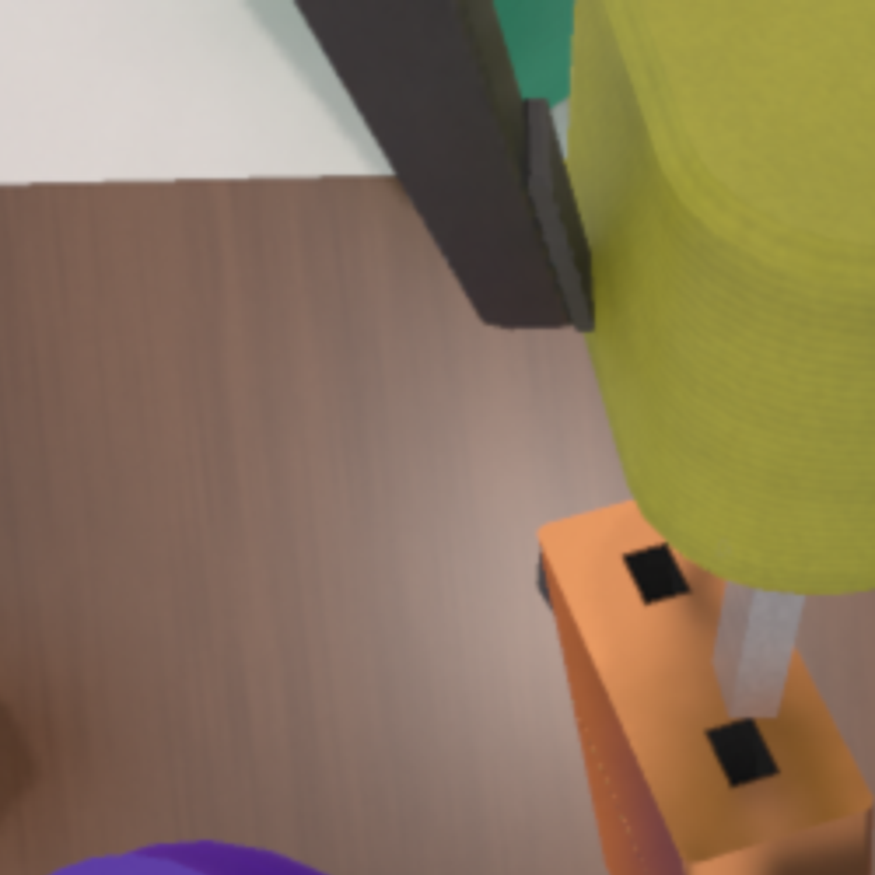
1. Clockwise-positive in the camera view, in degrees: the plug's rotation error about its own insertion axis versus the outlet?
7°
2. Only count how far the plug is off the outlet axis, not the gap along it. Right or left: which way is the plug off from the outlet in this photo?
It's off to the right.
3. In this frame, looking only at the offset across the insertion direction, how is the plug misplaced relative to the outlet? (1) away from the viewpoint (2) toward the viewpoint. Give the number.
1
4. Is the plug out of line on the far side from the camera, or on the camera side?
On the far side from the camera, 2 mm.
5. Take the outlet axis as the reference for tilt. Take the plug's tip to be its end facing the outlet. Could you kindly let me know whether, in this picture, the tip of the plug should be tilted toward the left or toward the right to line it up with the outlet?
The tip should be tilted toward the right.
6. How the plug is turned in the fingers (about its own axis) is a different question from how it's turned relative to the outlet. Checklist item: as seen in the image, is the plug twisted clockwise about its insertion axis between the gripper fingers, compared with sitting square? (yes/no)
No
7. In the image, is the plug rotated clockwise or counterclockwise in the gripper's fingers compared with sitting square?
counterclockwise
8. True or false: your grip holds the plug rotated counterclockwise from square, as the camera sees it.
True
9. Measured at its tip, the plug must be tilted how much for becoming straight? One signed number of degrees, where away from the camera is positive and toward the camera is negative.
+3°
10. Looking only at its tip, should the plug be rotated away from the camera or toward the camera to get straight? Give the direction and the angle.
Away from the camera, 3°
